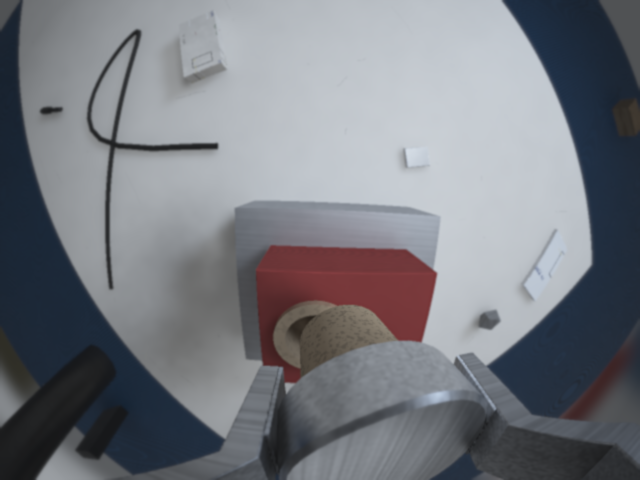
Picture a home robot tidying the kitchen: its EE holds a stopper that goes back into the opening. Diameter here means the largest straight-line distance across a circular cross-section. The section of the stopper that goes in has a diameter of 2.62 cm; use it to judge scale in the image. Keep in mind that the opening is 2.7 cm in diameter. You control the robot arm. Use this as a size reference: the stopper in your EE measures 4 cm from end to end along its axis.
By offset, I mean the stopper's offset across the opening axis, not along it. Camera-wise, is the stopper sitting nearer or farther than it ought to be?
nearer
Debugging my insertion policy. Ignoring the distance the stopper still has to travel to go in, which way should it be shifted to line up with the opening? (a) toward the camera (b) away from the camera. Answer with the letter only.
b
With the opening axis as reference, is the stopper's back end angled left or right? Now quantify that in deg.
6° right
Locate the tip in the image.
(342, 342)
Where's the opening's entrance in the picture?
(314, 340)
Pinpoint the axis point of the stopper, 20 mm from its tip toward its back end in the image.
(362, 392)
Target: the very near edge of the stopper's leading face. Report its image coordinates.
(340, 305)
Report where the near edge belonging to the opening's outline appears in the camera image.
(312, 315)
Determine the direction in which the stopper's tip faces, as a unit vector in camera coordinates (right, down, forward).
[-0.14, -0.22, 0.97]
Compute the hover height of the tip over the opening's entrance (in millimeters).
37.2
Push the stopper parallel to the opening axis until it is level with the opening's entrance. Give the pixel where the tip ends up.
(332, 288)
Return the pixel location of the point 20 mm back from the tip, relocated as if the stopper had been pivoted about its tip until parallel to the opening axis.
(352, 394)
